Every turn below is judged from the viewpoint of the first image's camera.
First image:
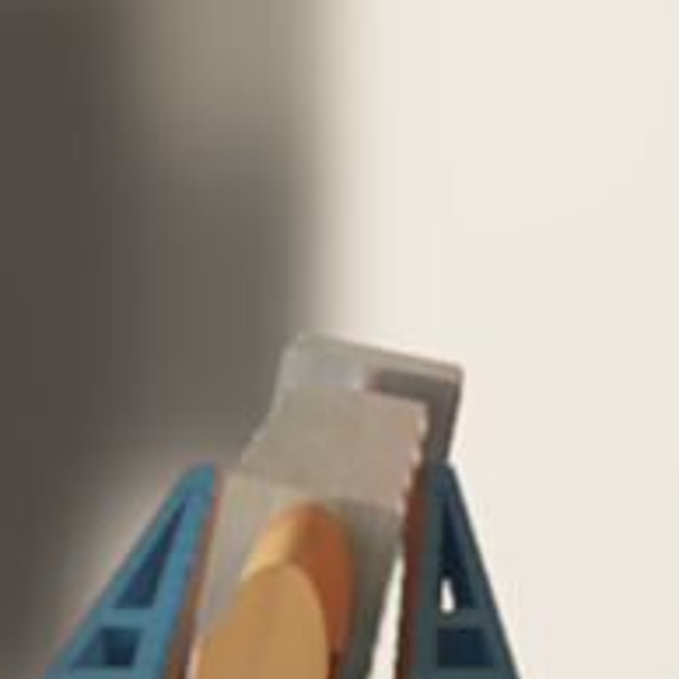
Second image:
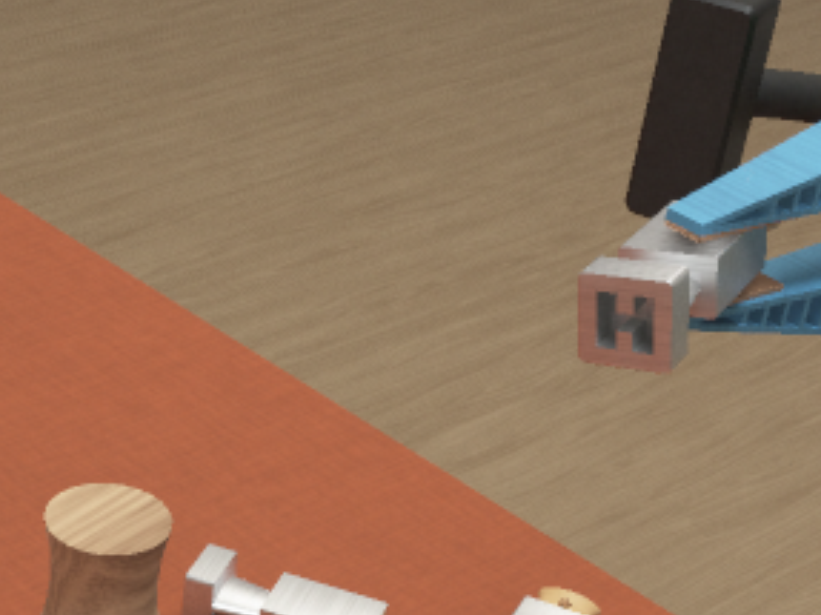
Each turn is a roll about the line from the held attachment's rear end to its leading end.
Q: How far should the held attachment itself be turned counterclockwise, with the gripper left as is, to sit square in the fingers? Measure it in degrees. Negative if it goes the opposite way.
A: +11
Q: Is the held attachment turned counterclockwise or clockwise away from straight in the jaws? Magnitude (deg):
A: 11° clockwise
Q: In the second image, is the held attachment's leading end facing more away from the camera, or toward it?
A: Toward
